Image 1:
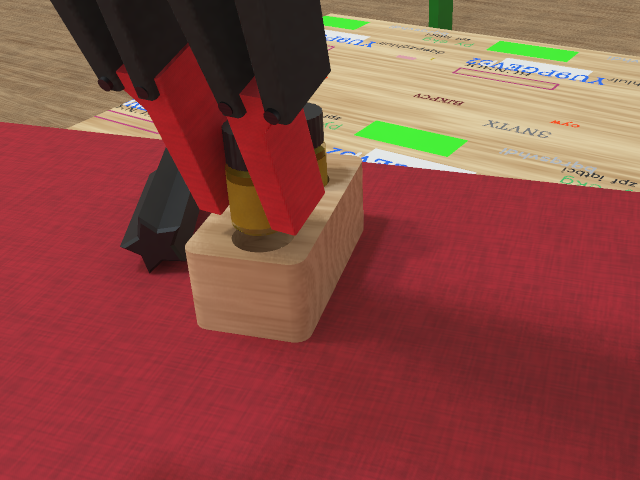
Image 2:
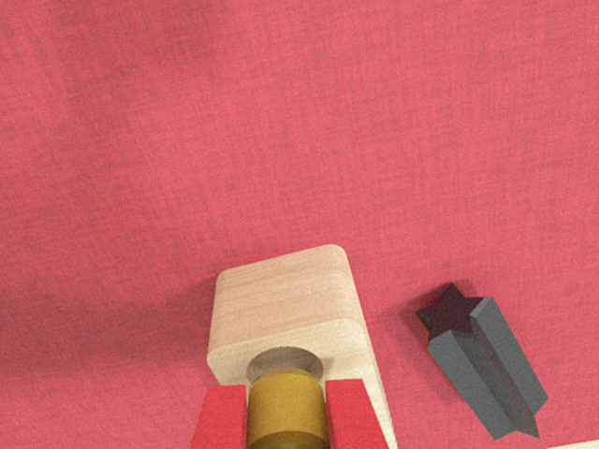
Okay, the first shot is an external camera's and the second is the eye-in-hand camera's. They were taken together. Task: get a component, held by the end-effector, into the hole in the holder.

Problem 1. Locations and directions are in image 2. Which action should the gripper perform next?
It's lined up and straight, so push it straight in.
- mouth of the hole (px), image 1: x=263, y=235
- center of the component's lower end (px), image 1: x=261, y=223
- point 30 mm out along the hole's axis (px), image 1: x=255, y=156
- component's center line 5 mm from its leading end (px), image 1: x=260, y=211
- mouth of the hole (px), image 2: x=285, y=372
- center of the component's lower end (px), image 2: x=285, y=386
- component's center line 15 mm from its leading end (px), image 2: x=287, y=437
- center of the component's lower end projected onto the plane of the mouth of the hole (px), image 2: x=285, y=372
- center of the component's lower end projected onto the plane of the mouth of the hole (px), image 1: x=263, y=235
